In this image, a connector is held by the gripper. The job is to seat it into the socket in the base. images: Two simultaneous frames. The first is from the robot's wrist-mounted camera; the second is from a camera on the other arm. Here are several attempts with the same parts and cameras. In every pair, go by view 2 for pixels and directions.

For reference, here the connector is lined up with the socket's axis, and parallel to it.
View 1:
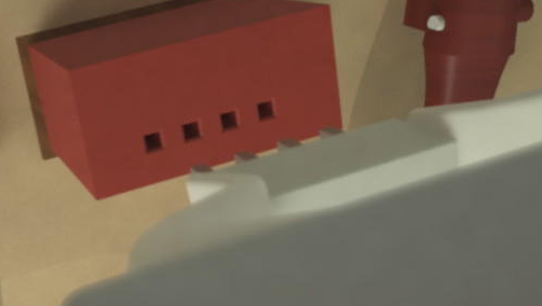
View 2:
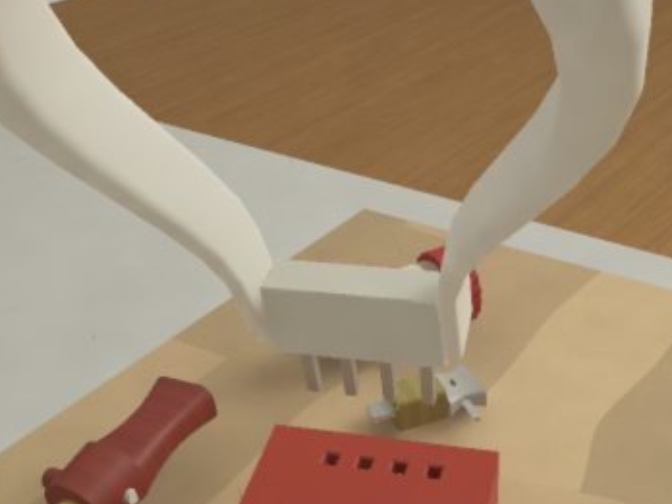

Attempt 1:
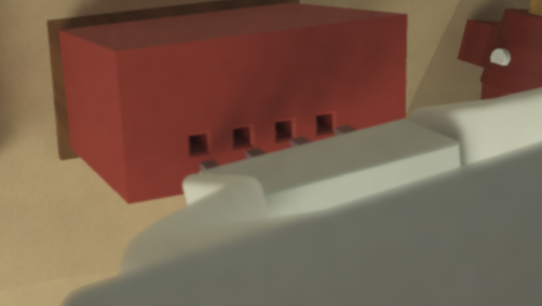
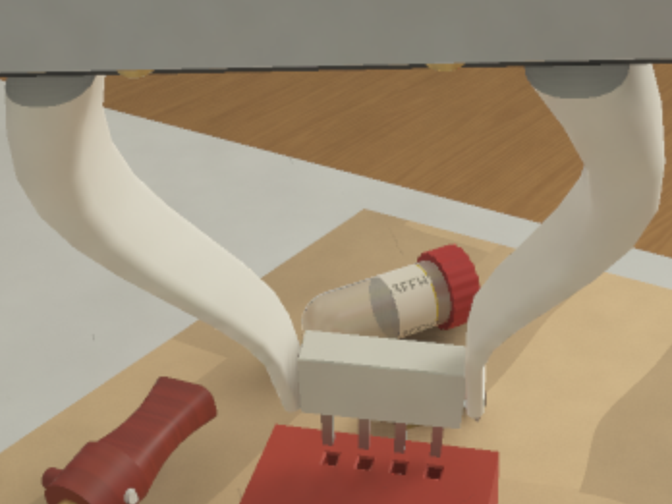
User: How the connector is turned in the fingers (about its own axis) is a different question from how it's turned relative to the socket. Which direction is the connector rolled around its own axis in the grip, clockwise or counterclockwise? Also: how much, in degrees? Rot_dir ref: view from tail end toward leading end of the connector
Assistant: 0°
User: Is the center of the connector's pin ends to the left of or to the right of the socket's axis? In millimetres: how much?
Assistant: Right, 0.6 mm
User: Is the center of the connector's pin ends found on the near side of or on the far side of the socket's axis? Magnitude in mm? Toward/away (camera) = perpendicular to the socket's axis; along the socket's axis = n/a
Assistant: Far side, 2.0 mm
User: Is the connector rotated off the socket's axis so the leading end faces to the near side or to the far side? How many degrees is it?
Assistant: Far side, 1°
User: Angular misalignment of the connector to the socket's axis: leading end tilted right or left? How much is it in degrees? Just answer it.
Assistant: Left, 6°
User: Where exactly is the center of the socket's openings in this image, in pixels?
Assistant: [381, 465]

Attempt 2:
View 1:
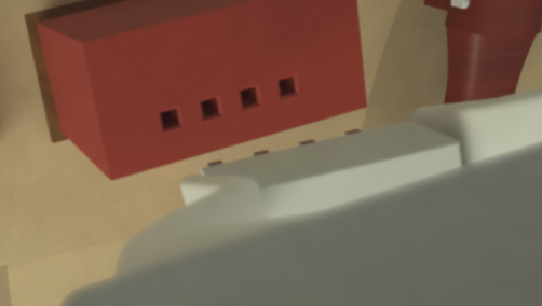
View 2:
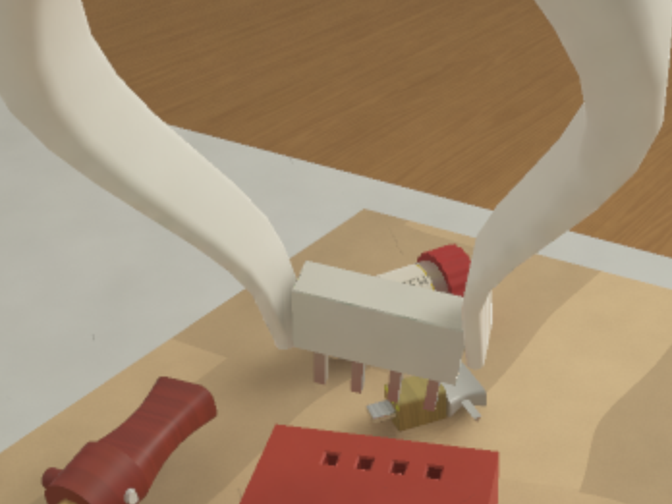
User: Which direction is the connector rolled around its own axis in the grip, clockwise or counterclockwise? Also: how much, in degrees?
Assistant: 0°
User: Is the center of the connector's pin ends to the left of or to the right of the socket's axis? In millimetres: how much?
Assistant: Right, 0.8 mm
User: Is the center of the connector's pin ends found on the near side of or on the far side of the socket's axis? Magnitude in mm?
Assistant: Far side, 6.4 mm
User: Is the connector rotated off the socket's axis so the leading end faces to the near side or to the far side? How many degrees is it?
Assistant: Far side, 7°
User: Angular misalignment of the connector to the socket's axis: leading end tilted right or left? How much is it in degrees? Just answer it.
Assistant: Left, 9°
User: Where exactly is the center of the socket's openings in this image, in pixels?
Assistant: [381, 465]

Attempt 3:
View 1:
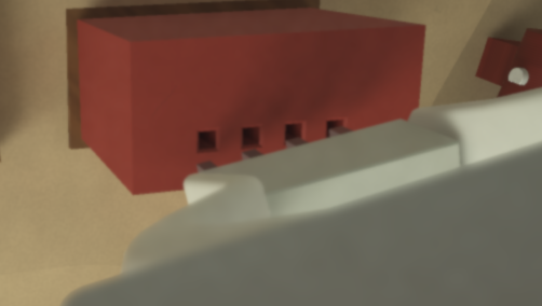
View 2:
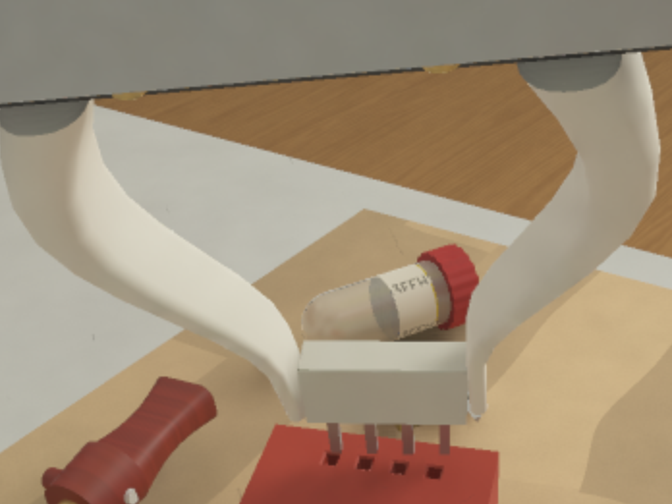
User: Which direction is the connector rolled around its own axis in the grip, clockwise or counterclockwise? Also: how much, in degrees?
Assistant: 0°
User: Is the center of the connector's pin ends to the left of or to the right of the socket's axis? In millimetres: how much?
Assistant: Right, 2.5 mm
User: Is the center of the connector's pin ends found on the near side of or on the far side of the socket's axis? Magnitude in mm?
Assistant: Far side, 1.2 mm
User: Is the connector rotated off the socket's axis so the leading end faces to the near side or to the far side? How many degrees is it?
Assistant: Far side, 1°
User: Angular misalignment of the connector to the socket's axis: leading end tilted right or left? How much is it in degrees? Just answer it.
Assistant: Left, 2°
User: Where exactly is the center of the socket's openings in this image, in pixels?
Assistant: [381, 465]

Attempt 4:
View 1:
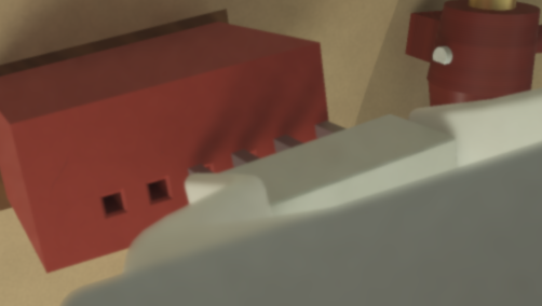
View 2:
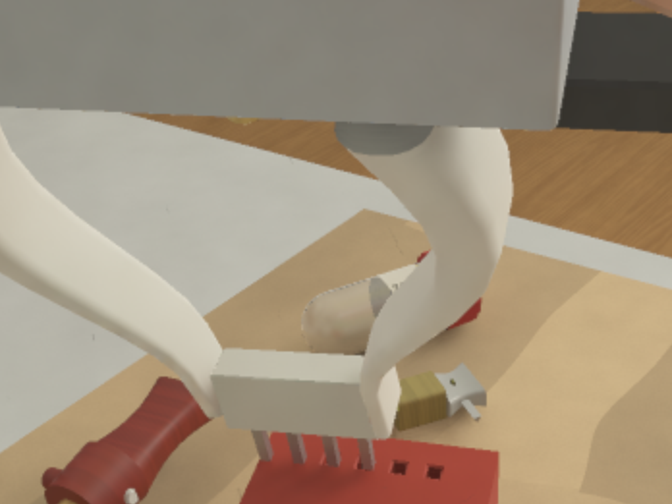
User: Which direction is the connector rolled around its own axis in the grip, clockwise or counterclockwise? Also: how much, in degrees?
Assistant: Counterclockwise, 2°
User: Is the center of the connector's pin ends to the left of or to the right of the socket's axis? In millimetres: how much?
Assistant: Left, 14.0 mm
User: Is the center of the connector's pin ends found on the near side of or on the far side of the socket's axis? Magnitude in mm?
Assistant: Far side, 3.6 mm
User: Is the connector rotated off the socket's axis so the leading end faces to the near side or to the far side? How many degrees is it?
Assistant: Near side, 3°
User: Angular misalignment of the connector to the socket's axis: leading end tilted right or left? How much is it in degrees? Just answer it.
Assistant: 0°
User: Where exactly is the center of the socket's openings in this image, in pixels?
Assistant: [381, 465]

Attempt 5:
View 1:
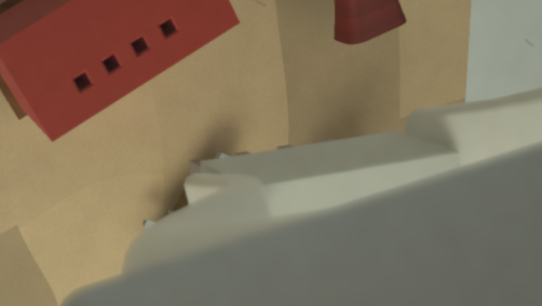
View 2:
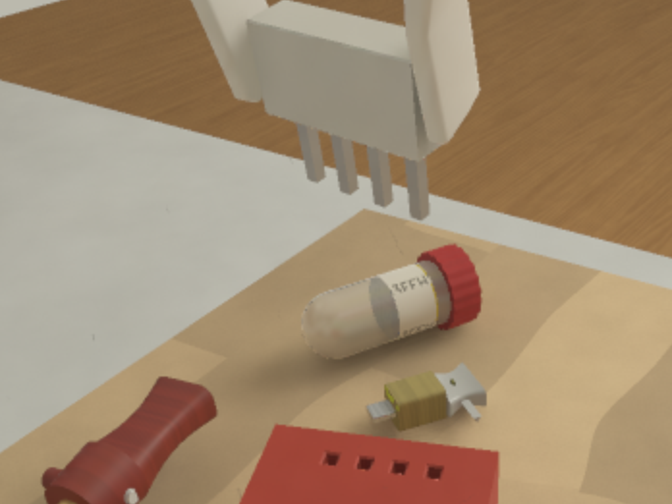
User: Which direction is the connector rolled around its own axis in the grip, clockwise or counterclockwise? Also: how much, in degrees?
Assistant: Clockwise, 8°
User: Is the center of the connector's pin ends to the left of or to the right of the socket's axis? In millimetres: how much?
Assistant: Right, 3.8 mm
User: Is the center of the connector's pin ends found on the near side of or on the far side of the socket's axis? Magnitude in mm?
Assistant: Far side, 11.4 mm
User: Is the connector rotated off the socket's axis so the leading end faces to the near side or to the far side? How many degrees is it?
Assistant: Far side, 1°
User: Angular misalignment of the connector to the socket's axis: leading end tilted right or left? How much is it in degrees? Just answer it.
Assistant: Right, 1°
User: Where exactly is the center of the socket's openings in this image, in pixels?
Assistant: [381, 465]
